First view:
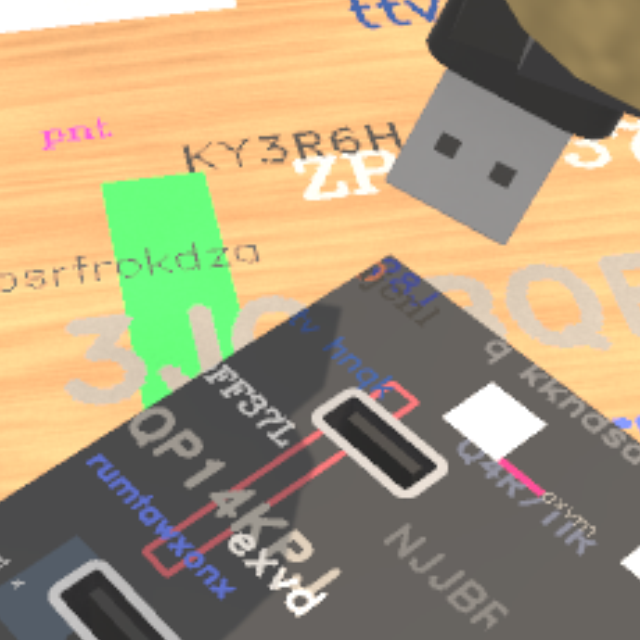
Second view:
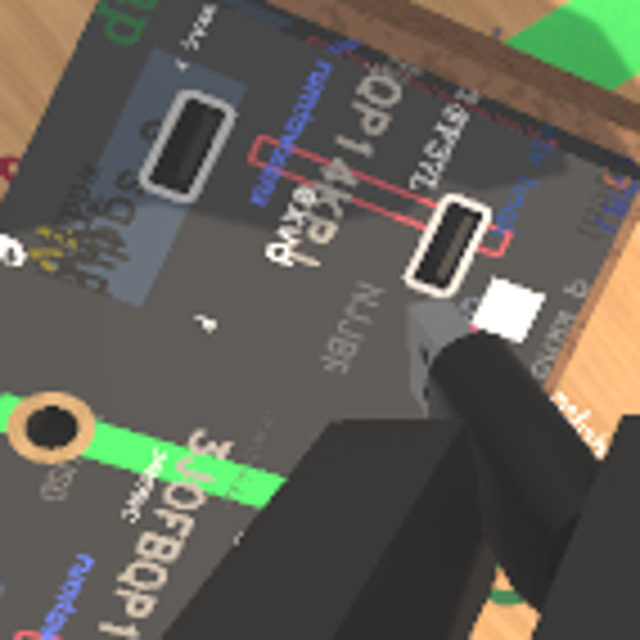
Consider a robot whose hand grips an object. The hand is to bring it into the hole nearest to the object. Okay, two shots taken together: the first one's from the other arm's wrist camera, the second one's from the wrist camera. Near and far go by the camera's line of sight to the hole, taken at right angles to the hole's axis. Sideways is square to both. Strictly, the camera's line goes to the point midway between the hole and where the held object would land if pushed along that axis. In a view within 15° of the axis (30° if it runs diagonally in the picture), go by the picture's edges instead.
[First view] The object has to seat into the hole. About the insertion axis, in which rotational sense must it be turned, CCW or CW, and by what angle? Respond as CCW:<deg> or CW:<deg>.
CW:27
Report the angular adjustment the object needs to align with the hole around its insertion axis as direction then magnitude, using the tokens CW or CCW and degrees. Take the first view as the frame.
CW 27
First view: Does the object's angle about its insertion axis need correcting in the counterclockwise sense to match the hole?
No.
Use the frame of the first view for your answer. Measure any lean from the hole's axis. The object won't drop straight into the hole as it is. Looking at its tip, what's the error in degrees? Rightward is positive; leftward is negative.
-20°
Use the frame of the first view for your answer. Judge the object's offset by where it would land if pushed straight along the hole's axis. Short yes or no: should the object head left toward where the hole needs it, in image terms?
Yes
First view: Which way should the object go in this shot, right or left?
It should go left.
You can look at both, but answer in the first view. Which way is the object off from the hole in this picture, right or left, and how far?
Right, 3.0 mm
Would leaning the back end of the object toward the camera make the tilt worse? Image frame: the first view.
No
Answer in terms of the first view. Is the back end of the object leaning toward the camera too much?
No
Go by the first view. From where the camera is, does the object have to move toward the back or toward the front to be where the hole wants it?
front
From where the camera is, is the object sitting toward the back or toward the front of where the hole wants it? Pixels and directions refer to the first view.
back
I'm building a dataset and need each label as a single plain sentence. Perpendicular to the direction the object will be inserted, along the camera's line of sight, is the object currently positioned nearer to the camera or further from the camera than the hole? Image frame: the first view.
It is positioned further from the camera.
